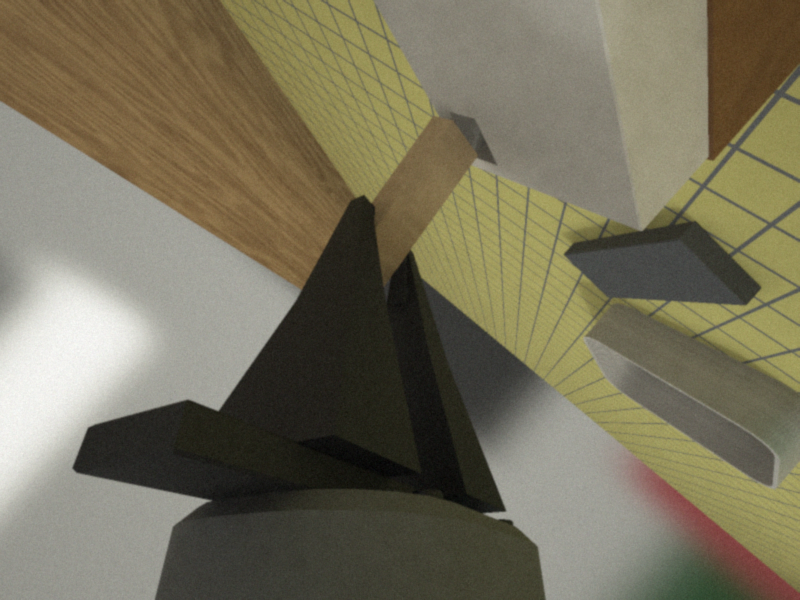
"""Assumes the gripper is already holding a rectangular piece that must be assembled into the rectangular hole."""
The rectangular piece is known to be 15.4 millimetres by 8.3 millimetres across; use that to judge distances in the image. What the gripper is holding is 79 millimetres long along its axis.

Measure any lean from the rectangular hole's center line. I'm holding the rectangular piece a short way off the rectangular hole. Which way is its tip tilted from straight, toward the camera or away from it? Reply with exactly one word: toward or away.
toward

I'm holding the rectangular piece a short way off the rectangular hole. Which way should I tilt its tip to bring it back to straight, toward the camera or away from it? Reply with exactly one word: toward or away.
away

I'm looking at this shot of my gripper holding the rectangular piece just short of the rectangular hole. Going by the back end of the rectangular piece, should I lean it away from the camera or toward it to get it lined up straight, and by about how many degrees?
Toward the camera, 3°

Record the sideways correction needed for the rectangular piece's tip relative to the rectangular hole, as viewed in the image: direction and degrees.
Right, 7°

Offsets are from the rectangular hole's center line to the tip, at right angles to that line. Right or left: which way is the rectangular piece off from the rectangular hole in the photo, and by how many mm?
Left, 4 mm

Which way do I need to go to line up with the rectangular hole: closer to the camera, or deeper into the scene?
Closer to the camera.

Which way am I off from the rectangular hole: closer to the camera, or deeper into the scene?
Deeper into the scene.
